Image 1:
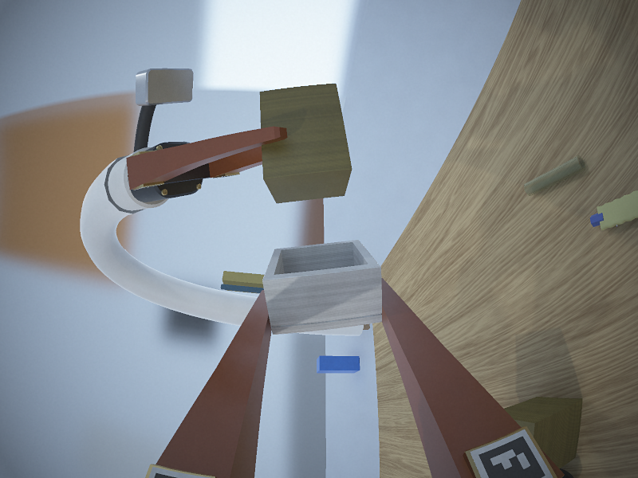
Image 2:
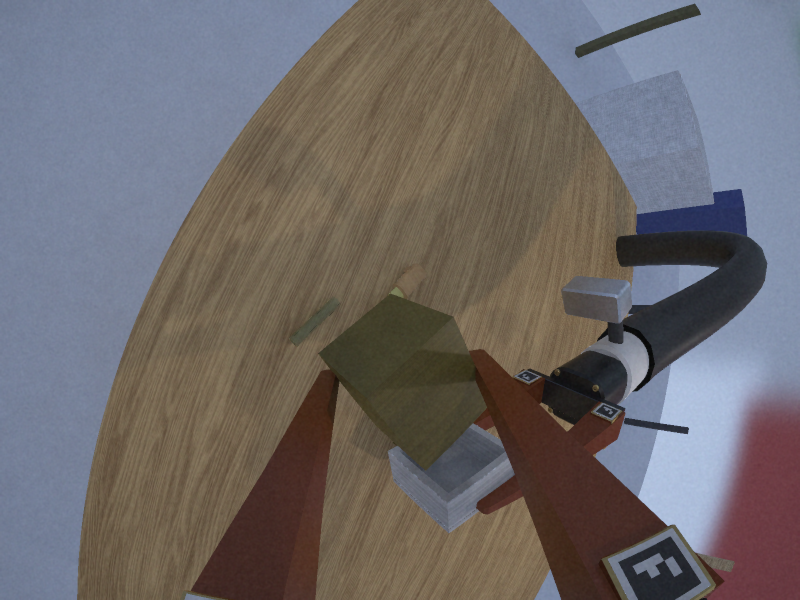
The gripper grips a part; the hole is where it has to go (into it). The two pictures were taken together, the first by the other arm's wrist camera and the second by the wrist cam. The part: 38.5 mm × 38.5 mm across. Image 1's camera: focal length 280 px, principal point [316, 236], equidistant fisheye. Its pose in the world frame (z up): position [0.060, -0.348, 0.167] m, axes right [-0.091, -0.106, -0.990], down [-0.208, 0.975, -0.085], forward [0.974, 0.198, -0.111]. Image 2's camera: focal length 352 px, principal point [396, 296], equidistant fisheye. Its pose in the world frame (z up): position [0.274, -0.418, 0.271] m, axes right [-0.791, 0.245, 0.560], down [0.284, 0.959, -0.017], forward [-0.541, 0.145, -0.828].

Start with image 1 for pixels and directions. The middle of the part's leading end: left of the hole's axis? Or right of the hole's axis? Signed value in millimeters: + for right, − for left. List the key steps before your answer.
Leading end at [309, 188], hole at [318, 256]
Gap along the axis ≈ 31.4 mm
Pushed straight in, it lands at [315, 249]
Its miss has a component of 2.3 px left
Scale that way ≈ 2.04 px/mm
Offset = 2.3 / 2.04 = 1.1 mm
Final answer: -1.1

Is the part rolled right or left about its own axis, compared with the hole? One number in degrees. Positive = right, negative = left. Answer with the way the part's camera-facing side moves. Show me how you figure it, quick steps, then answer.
Across its leading end, its midline runs from [270, 193] to [347, 184]
Matched to the hole, that would run from [270, 192] to [347, 184]
So it's rolled about 1° left
Final answer: -1

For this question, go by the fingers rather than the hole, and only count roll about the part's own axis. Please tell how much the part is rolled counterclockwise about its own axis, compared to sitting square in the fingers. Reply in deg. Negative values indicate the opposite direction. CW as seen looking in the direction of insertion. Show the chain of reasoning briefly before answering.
Across its leading end, its midline runs from [270, 193] to [347, 184]
Square in the fingers, that would run from [279, 198] to [343, 177]
So it's rolled about 33° counterclockwise
Final answer: 33

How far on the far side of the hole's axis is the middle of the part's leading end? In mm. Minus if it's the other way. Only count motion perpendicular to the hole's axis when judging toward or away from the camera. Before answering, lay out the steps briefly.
Image 1: leading end at [309, 188], hole at [318, 256]
Image 2: leading end at [430, 415], hole at [452, 451]
Let g be the gap along the axis, d the offset away from image 1's camera, and s the offset to the right in image 1
s ≈ -1.1 mm
In image 1 it looks 33.6 mm out along the axis: 0.96 g + 0.29 d = 33.6
In image 2 it looks -8.8 mm across the axis (right is positive): -0.78 d - 0.63 s = -8.8
Solving: g = 31.3 mm, d = 12.2 mm
Final answer: 12.2

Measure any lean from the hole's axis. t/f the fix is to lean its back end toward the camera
true
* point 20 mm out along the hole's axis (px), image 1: [314, 214]
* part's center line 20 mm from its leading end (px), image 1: [305, 152]
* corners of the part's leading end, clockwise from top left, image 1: [263, 179], [352, 169], [344, 196], [276, 203]
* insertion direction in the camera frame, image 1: [0.10, 0.97, 0.22]
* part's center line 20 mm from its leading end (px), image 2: [412, 387]
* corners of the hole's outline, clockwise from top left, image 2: [398, 450], [455, 418], [506, 450], [448, 493]
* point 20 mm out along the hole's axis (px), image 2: [450, 422]
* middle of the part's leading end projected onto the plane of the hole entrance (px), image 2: [434, 464]

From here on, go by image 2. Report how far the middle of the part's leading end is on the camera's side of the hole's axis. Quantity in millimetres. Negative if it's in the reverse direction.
8.2

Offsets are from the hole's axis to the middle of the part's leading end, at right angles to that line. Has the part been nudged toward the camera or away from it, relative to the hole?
Toward it

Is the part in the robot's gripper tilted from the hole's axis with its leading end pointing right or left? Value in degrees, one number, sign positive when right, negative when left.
17

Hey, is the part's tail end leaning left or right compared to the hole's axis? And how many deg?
17° left
